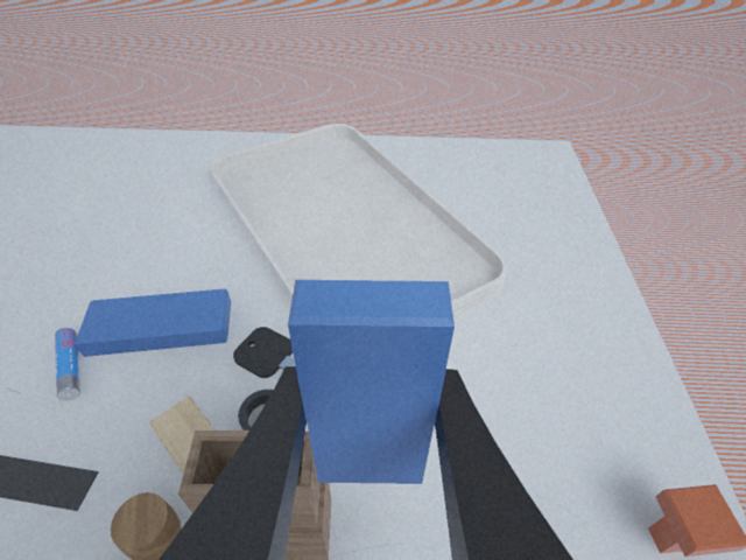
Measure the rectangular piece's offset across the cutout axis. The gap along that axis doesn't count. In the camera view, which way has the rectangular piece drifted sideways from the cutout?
To the right

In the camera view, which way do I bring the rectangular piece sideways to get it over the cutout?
To the left

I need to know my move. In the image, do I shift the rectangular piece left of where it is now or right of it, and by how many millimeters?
Left of it, 37.5 mm

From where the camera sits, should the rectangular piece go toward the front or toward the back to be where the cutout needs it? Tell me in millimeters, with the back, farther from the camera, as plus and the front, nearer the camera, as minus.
+13.7 mm

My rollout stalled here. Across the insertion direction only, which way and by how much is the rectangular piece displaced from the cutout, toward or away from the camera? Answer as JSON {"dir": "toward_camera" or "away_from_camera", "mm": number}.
{"dir": "toward_camera", "mm": 13.7}

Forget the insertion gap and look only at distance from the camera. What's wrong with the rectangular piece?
Too close to the camera.
